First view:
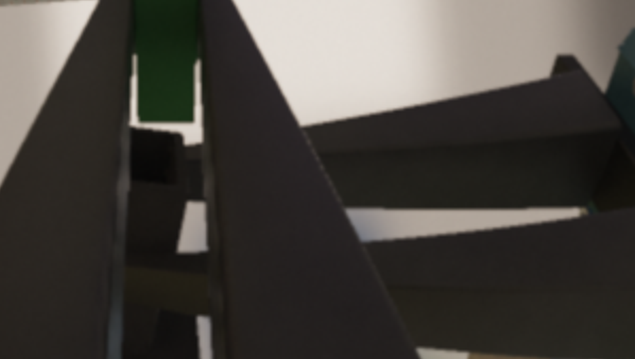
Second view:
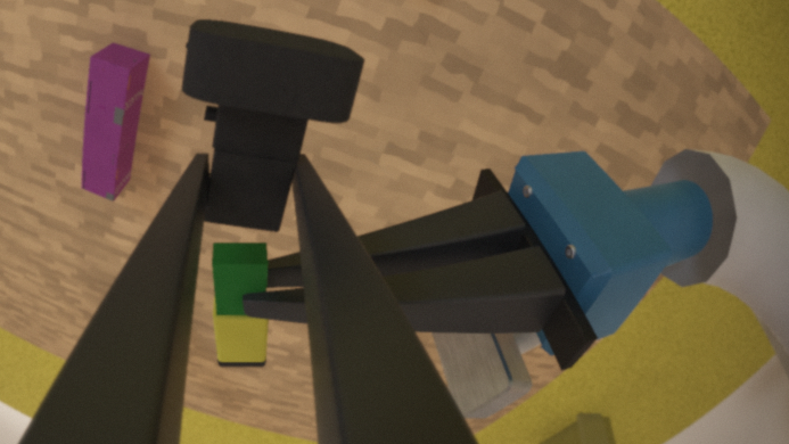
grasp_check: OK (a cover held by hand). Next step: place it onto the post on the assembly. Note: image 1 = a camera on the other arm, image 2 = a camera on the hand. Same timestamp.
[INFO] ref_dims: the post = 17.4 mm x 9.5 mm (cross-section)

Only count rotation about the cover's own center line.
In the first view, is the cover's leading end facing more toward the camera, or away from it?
Toward
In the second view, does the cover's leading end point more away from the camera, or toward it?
Away
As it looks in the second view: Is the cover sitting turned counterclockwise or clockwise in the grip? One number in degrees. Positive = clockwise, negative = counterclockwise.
-1
